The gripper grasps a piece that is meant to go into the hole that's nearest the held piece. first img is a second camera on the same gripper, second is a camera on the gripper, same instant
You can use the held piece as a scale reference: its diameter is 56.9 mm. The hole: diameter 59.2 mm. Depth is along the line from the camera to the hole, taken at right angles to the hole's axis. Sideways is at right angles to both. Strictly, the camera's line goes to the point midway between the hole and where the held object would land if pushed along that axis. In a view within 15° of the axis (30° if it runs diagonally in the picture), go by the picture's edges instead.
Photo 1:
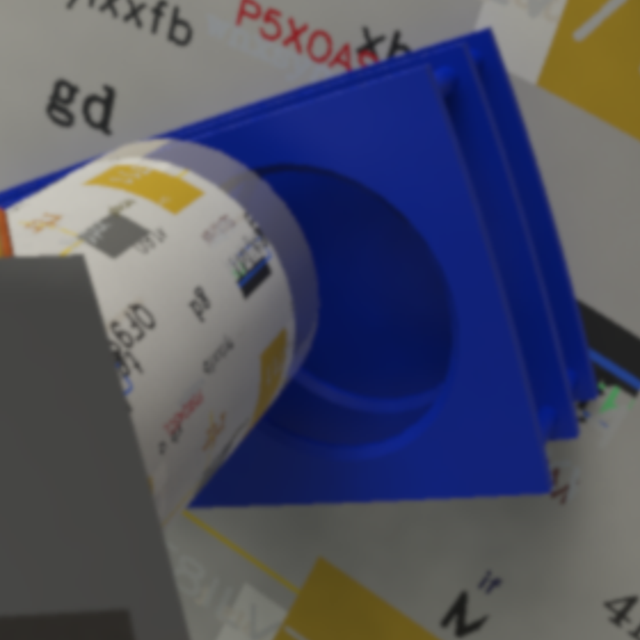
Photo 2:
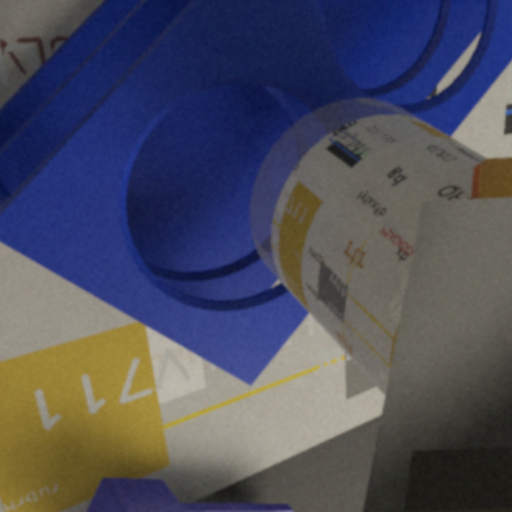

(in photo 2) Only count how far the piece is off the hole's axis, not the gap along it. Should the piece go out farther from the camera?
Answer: No
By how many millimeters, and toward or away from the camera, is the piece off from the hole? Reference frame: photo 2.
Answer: 19.4 mm away from the camera.
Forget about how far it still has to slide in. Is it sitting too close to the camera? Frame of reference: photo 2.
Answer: No
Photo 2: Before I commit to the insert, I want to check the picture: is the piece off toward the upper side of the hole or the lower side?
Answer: It's off toward the upper side in the picture.
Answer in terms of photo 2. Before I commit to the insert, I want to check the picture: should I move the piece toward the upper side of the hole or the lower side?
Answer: Move it toward the lower side in the picture.
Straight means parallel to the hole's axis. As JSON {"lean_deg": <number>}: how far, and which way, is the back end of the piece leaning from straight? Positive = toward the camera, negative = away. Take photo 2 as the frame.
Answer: {"lean_deg": 2}
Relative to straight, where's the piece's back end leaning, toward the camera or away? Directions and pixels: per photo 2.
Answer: It's leaning toward the camera.
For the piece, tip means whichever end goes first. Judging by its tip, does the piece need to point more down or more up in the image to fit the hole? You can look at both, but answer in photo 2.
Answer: down
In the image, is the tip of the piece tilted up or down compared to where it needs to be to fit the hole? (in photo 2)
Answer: up
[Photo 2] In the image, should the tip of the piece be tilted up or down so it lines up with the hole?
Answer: down
